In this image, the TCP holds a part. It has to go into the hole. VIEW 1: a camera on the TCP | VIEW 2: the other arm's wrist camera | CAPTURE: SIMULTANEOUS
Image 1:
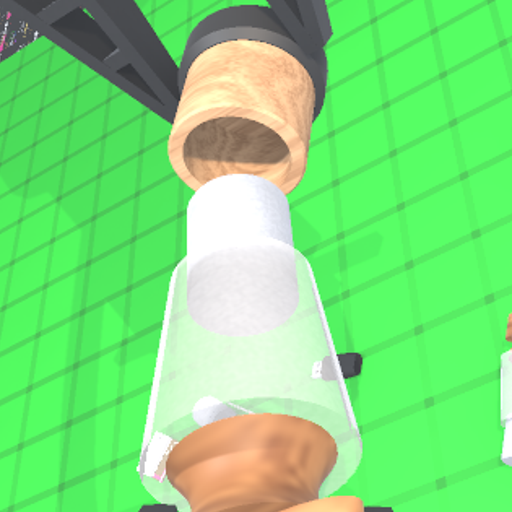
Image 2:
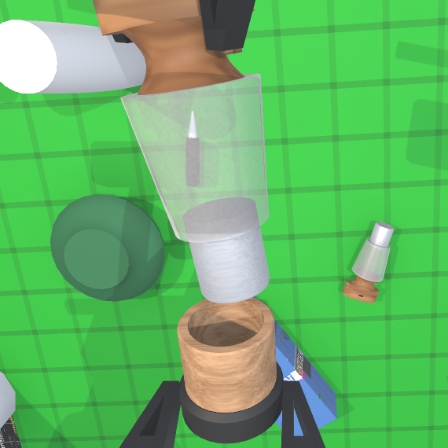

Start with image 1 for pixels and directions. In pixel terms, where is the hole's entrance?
[237, 158]
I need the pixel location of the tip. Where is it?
[238, 209]
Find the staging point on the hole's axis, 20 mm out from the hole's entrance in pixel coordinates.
[216, 260]
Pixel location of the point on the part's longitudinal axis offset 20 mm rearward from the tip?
[244, 316]
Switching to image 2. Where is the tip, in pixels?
[236, 286]
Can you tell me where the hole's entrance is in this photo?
[226, 321]
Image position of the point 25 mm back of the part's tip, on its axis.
[211, 172]
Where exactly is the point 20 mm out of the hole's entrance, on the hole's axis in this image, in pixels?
[218, 236]
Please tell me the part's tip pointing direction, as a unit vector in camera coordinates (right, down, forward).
[0.15, 0.93, 0.35]
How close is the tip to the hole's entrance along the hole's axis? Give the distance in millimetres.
6.0 mm
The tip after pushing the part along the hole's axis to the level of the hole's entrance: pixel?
[238, 309]
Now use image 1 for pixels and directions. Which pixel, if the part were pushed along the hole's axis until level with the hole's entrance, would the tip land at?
[243, 180]
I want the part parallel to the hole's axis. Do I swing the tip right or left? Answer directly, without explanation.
Right
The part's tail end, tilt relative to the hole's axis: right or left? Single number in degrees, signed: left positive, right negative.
-10
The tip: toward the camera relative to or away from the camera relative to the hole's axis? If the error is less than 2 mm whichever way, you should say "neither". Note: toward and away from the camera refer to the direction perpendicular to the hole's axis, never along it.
Away
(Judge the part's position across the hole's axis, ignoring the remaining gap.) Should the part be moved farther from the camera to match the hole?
No
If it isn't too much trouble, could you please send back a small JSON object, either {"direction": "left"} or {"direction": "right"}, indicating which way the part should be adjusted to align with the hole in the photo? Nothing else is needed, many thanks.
{"direction": "left"}
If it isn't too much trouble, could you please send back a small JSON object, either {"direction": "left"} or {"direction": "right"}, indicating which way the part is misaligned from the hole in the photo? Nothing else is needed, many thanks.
{"direction": "right"}
